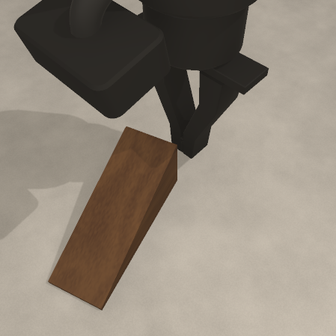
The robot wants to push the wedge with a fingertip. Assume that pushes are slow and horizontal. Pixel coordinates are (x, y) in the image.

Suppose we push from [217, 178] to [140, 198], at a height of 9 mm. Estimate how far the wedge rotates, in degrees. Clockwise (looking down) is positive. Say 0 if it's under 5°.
-26
